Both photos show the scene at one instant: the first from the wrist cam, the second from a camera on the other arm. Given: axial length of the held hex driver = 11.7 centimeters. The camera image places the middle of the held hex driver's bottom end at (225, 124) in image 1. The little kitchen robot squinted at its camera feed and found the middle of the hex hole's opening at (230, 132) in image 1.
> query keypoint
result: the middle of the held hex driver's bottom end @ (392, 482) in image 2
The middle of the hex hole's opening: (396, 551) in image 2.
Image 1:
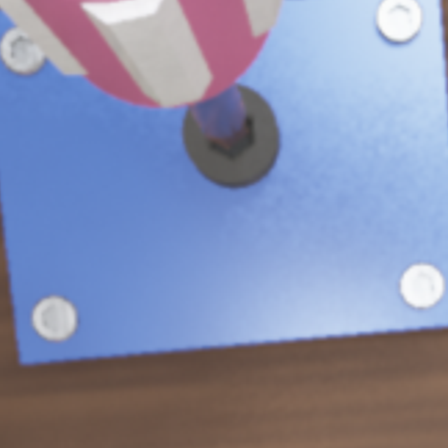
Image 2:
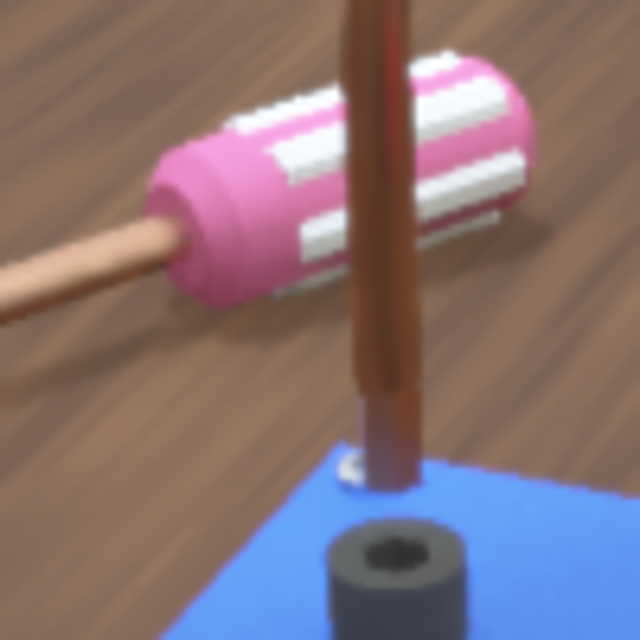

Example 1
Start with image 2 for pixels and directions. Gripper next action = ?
It's lined up and straight, so guide it straight in.
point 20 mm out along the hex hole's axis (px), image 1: (219, 108)
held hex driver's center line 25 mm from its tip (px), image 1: (209, 91)
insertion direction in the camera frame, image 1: [-0.03, -0.15, 0.99]
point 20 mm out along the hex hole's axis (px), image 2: (387, 341)
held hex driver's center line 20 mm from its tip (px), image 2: (383, 266)
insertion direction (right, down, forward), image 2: [-0.01, 0.85, 0.53]
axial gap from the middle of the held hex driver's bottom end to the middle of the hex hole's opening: 7 mm
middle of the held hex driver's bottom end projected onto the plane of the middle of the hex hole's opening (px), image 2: (395, 552)
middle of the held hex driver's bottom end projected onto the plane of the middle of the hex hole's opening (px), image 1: (229, 132)
